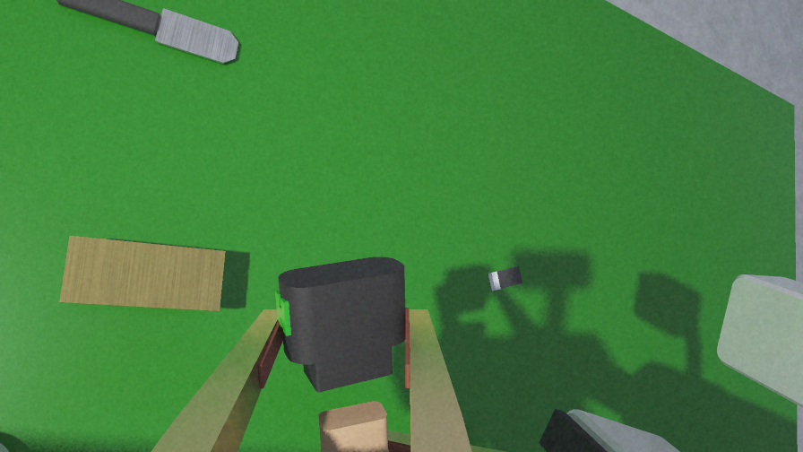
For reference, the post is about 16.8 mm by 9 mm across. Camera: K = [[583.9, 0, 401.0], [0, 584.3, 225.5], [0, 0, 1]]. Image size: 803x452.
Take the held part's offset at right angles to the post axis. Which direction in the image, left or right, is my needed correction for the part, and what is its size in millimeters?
Right, 0.8 mm
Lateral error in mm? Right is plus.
-0.8 mm
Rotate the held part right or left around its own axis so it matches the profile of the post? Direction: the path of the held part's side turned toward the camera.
Left
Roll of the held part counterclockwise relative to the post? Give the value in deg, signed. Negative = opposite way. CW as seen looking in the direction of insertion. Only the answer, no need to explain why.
+6
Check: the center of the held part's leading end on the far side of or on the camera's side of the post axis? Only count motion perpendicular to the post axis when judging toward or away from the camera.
Far side
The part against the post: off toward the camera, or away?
away
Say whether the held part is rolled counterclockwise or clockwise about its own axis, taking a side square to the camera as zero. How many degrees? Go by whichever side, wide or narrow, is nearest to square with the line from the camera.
Counterclockwise, 18 degrees
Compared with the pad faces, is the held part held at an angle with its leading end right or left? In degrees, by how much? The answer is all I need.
Right, 1 degree
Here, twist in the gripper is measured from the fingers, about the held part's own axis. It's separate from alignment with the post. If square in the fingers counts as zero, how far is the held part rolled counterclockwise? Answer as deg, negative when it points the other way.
+25
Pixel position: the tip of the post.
(352, 415)
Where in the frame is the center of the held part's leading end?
(347, 372)
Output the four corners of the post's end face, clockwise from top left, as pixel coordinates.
(317, 412), (379, 400), (389, 417), (324, 431)
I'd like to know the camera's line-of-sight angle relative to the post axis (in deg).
58 degrees
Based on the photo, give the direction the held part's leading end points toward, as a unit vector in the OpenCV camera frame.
[0.02, 0.97, 0.25]
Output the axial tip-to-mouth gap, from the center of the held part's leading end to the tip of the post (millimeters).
6.6 mm
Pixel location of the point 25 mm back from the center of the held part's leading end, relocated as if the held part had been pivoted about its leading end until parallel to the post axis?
(343, 285)
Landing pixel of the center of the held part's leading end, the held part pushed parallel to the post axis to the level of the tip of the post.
(348, 394)
